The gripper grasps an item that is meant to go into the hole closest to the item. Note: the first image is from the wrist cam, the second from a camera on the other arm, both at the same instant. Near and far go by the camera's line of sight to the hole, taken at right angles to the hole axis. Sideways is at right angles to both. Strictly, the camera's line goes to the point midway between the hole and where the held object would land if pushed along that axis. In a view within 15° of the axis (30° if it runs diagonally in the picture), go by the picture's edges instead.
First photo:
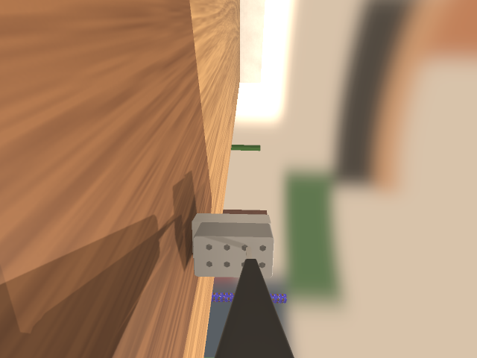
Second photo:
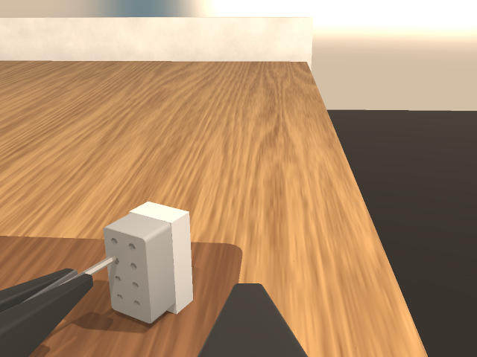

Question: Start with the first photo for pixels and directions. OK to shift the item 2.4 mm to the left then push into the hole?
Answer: Yes. It's already straight, so go ahead.
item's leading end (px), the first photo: (248, 248)
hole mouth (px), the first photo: (244, 247)
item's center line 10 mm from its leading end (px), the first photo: (249, 257)
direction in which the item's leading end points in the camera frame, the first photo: [-0.03, -0.21, 0.98]
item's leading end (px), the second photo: (113, 257)
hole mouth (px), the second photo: (116, 260)
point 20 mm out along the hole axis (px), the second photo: (88, 278)
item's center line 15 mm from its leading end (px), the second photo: (93, 269)
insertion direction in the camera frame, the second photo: [0.51, -0.31, 0.80]
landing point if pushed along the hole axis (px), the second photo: (115, 256)
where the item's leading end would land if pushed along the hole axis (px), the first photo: (248, 247)

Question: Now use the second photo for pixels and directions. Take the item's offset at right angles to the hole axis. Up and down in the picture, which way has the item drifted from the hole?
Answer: Up
